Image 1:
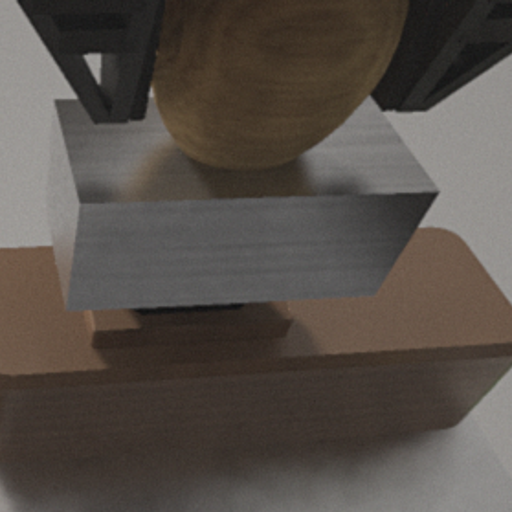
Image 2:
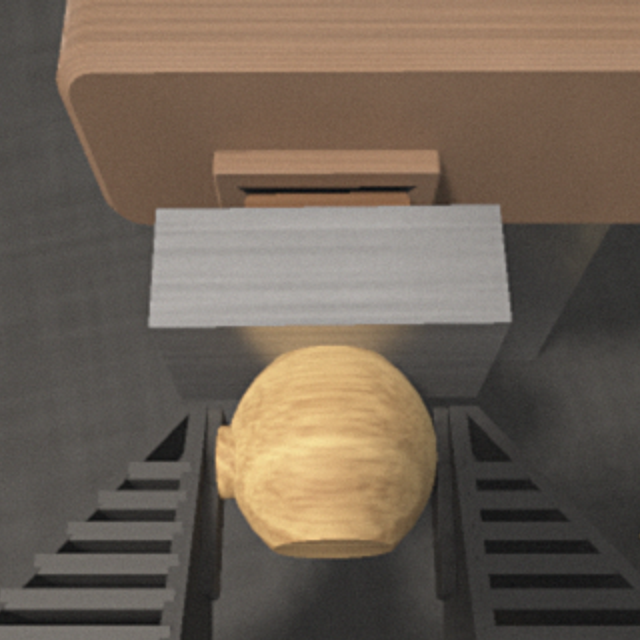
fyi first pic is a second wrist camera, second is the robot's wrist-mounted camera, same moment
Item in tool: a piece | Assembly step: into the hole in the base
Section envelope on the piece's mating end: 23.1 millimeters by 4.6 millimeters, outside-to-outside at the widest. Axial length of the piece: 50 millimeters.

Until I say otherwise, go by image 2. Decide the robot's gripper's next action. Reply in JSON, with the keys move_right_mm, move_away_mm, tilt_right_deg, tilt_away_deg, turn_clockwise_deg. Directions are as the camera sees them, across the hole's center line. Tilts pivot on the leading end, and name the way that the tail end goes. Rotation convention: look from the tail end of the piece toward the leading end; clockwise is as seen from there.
{"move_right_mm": 0.0, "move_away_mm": 0.0, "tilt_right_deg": -1, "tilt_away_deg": -1, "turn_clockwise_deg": 0}
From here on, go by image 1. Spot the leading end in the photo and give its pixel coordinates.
(188, 296)
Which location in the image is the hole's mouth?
(187, 299)
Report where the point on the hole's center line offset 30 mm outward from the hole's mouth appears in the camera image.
(243, 112)
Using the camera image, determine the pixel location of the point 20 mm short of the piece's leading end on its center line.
(225, 182)
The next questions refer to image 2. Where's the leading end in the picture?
(327, 204)
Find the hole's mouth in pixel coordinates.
(326, 200)
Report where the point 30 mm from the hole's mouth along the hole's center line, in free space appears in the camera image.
(327, 390)
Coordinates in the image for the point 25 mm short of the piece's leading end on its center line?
(330, 361)
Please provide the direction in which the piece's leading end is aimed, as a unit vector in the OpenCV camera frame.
[-0.02, -0.95, 0.30]
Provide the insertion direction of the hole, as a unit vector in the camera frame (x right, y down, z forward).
[-0.01, -0.95, 0.31]
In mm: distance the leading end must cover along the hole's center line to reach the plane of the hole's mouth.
1 mm
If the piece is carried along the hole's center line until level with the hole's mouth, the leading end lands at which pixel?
(327, 200)
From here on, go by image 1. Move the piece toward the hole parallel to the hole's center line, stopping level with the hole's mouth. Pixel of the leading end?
(187, 299)
